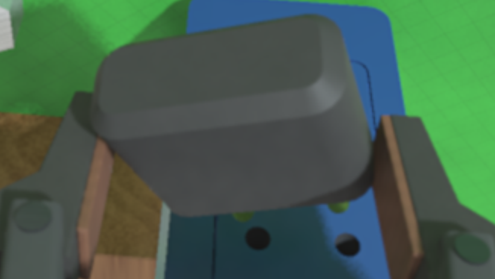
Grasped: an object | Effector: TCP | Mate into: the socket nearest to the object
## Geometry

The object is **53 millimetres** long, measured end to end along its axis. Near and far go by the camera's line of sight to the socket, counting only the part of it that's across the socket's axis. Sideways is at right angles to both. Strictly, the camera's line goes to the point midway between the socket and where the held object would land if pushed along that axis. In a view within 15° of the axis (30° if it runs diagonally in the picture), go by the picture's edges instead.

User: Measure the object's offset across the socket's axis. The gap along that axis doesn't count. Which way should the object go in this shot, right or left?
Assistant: It should go right.
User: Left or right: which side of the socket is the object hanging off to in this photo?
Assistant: left
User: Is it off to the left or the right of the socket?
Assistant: left
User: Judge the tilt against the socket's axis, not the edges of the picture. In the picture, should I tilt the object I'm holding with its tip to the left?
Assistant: Yes
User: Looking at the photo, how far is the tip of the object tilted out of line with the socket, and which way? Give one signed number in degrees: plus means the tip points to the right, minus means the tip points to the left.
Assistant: 18°
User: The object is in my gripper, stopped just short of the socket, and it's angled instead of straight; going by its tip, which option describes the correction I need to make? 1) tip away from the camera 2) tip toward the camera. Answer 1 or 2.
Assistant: 2
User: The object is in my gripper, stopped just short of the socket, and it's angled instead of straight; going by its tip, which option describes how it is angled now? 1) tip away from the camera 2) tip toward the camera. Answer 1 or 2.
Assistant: 1
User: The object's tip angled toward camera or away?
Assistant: away
